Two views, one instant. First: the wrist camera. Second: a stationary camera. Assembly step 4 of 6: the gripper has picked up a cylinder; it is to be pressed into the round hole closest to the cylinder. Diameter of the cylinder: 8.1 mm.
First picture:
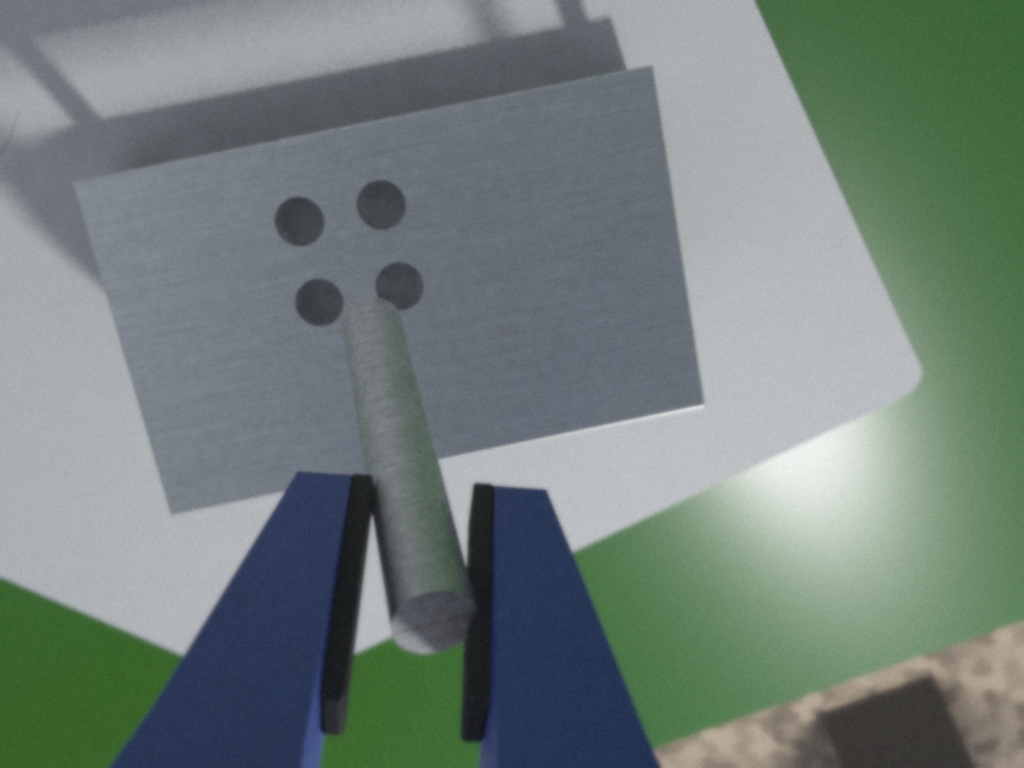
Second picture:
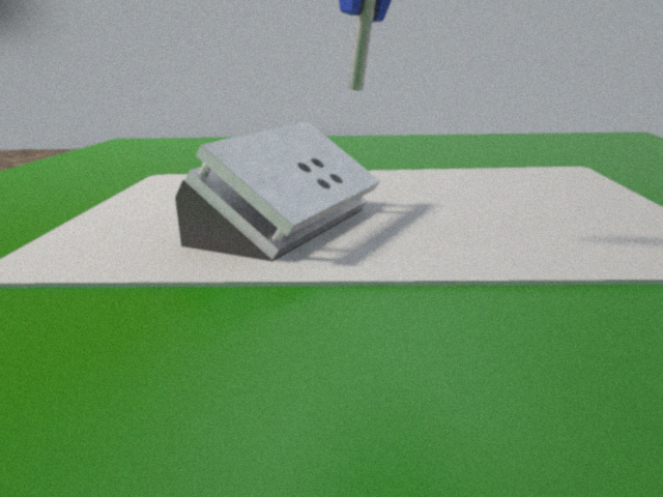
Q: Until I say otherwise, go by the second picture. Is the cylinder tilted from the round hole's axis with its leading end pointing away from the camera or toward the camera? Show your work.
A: If it were straight, the cylinder would be seen about 73° from end-on
It's seen about 76° from end-on
Its back end leans 76 - 73 = 3° away from the camera, so its leading end points toward the camera
So: toward
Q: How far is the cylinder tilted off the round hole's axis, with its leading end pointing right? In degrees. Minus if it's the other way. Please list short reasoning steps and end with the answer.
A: Leading end at (355, 88)
30 mm back along its center line: (363, 29)
If it were straight, that would be at (385, 38)
The difference has a component of 23.2 px left
At about 1.98 px/mm, that's 23.2 / 1.98 = 11.7 mm
Its back end leans asin(11.7 / 30) = 23° that way, so its leading end points right
So: 23
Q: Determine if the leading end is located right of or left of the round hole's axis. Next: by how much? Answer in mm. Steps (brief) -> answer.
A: Leading end at (355, 88), round hole at (304, 167)
Gap along the axis ≈ 56.3 mm
Pushed straight in, it lands at (307, 170)
Its miss has a component of 4.3 px right
Scale that way ≈ 1.71 px/mm
Offset = 4.3 / 1.71 = 2.5 mm
So: right, 2.5 mm
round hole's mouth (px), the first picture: (399, 286)
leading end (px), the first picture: (371, 323)
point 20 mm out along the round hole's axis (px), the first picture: (393, 301)
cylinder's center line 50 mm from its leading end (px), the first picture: (428, 591)
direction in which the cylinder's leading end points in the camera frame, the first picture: [-0.22, -0.55, 0.80]
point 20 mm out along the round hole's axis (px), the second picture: (320, 140)
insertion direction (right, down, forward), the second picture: [-0.48, 0.70, 0.53]
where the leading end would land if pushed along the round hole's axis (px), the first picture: (394, 273)
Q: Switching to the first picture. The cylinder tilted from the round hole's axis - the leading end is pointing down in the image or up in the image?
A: up
